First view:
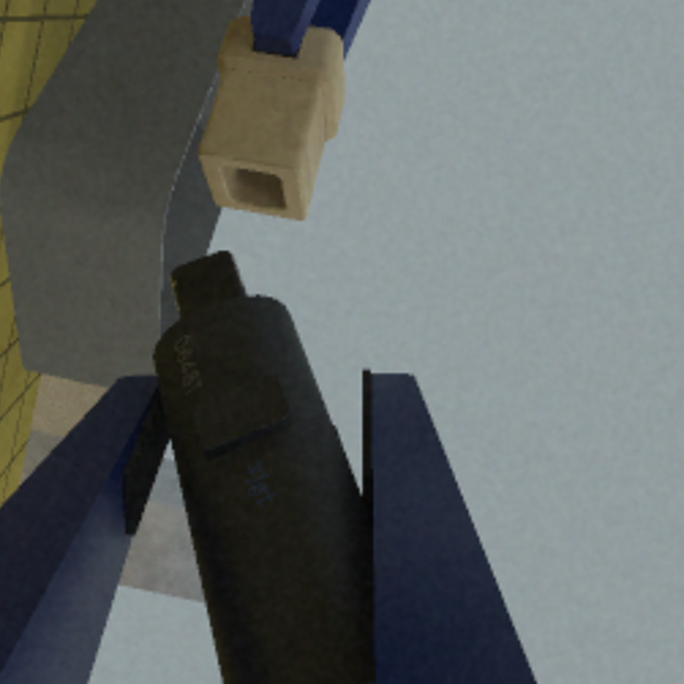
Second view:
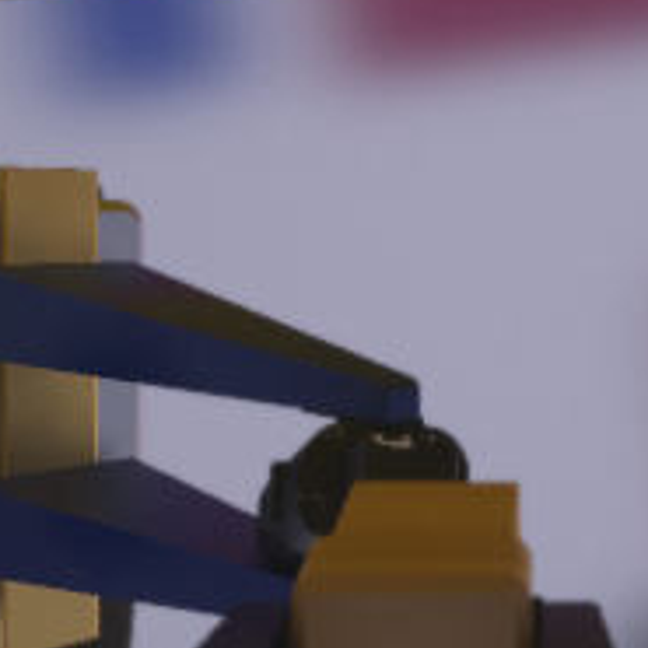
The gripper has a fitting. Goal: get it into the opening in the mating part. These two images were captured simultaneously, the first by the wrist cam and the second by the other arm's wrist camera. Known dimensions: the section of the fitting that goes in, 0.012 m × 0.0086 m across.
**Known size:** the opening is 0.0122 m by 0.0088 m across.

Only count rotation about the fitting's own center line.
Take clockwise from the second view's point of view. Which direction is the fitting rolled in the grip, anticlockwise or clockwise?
Clockwise
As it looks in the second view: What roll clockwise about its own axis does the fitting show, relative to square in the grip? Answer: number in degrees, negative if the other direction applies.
8
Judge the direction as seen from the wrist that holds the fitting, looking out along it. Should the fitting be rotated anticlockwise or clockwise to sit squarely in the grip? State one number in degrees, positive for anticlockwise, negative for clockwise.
-8
